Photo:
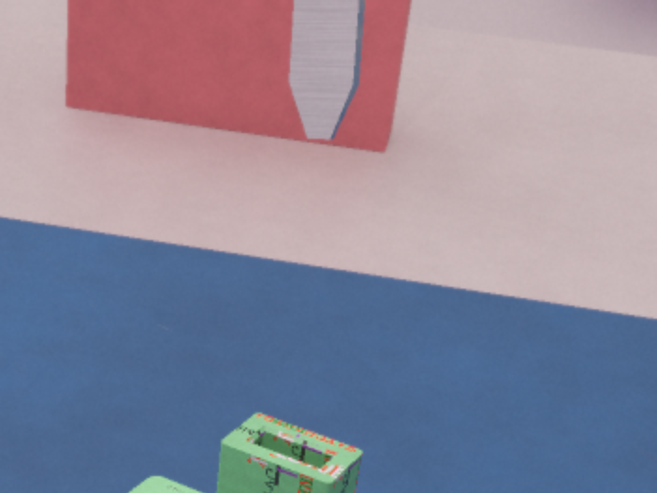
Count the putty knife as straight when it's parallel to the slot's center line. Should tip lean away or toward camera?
away

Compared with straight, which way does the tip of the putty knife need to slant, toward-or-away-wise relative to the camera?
Away from the camera

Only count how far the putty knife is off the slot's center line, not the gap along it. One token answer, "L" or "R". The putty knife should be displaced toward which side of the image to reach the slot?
R

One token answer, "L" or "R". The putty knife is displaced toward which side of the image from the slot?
L

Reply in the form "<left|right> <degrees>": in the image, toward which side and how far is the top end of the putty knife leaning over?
left 4

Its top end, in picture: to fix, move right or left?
right

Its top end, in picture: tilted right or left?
left
